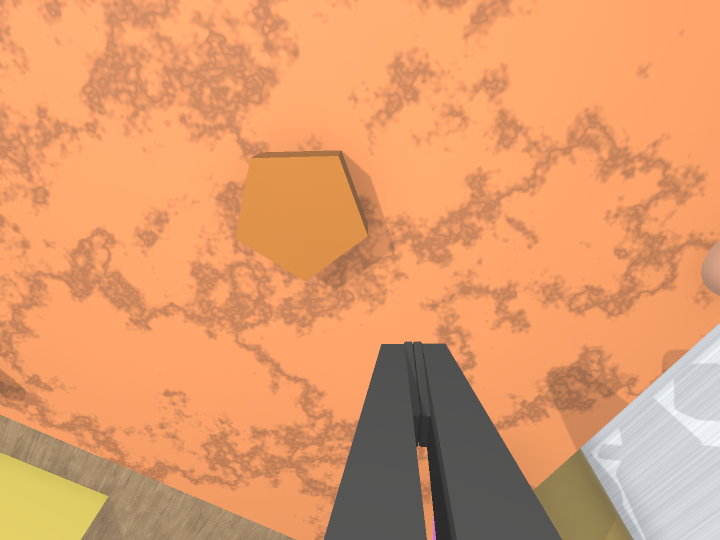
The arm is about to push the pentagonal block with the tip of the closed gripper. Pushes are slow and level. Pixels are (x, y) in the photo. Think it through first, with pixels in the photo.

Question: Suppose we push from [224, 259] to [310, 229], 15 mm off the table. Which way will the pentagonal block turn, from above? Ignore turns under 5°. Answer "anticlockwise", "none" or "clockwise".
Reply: Center of mass: [302, 211]
Looking along the push, its line passes 11 mm right of the center of mass.
Pushing on the right turns it counterclockwise.
Answer: anticlockwise
